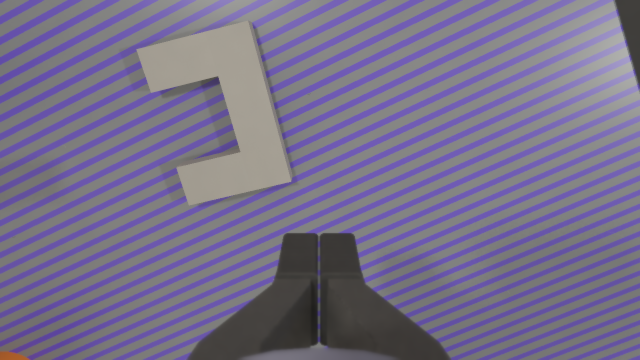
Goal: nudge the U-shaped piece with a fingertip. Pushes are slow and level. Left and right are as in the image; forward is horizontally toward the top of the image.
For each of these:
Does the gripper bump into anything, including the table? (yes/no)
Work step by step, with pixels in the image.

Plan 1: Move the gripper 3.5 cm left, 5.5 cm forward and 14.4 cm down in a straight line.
Path of the gripper's tip: (319, 264) to (256, 61)
Height above the table: 14.6 cm to 0.3 cm
After 14.6 cm, a finger hits the U-shaped piece at (255, 51).
Answer: yes
